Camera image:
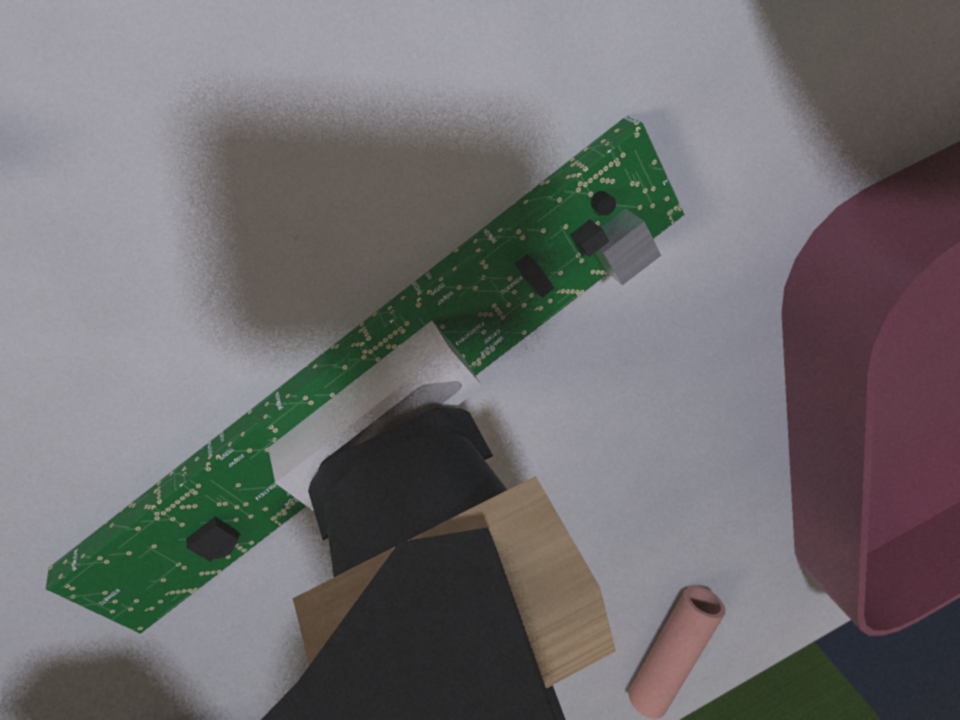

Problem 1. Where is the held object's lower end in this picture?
(384, 439)
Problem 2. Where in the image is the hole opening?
(380, 433)
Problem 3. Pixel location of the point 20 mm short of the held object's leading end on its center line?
(417, 519)
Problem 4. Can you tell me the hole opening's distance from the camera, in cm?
15.0 cm
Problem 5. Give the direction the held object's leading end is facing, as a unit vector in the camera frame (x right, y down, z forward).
[-0.38, -0.64, 0.66]
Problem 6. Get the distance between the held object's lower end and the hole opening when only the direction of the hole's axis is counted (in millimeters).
2.7 mm
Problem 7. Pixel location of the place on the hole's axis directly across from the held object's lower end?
(384, 442)
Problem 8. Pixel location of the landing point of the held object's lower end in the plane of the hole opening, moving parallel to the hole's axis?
(380, 431)
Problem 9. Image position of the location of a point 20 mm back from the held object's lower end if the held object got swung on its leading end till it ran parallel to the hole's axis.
(412, 508)
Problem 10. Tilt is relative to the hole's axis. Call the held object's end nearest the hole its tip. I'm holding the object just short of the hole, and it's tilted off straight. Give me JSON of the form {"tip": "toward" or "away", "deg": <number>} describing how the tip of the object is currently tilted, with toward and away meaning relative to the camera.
{"tip": "toward", "deg": 10.3}
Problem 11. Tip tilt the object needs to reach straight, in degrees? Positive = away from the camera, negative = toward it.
+10.3°
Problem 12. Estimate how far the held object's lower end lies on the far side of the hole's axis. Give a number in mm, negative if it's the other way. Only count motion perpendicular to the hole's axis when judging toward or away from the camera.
-0.5
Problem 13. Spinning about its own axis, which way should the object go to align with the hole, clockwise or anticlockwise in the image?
It should go anticlockwise.
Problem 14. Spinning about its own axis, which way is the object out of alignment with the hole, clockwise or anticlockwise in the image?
It's out clockwise.
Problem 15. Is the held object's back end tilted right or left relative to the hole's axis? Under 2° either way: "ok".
ok
